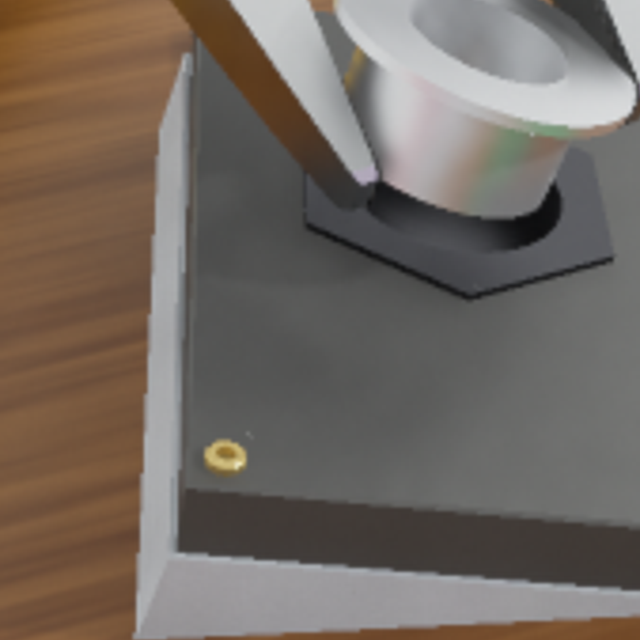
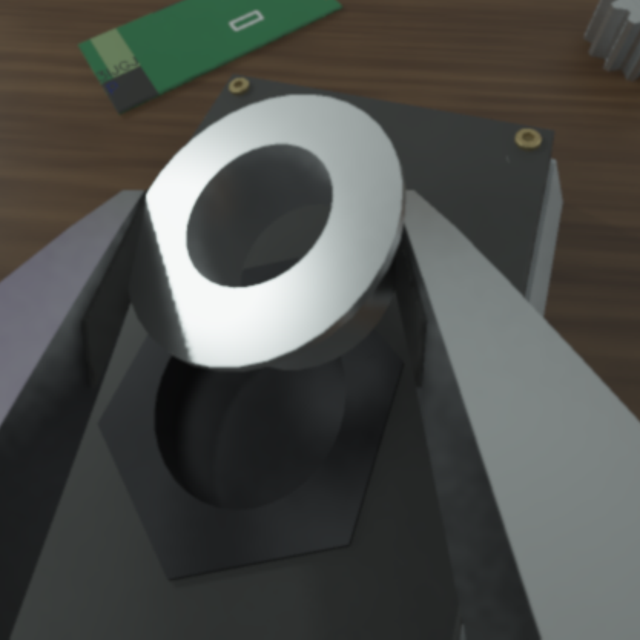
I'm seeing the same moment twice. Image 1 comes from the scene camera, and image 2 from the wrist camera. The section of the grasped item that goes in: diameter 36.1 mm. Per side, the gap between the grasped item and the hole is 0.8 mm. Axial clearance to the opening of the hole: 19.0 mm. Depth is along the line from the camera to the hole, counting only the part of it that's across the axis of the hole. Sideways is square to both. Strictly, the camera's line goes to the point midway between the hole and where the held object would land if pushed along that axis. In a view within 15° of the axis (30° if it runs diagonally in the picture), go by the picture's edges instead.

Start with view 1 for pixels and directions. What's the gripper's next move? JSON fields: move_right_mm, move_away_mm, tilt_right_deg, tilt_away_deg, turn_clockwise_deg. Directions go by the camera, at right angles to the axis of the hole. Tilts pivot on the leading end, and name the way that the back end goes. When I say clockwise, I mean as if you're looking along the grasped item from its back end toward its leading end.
{"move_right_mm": 3.8, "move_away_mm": 20.5, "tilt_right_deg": -10, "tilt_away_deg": -7, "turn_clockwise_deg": 0}
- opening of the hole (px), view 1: (455, 186)
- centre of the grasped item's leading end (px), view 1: (439, 151)
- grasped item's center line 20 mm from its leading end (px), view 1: (486, 40)
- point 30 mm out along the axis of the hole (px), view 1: (491, 32)
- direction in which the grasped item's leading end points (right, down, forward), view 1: [-0.34, 0.73, 0.58]
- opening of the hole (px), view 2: (248, 392)
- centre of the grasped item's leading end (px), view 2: (305, 267)
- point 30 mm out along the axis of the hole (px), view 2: (200, 328)
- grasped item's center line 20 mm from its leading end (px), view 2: (258, 212)
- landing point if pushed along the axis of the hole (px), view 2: (322, 311)
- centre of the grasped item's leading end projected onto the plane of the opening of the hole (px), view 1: (418, 248)
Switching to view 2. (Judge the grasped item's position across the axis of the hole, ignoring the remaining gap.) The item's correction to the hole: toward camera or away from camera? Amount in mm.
Toward camera, 6 mm.
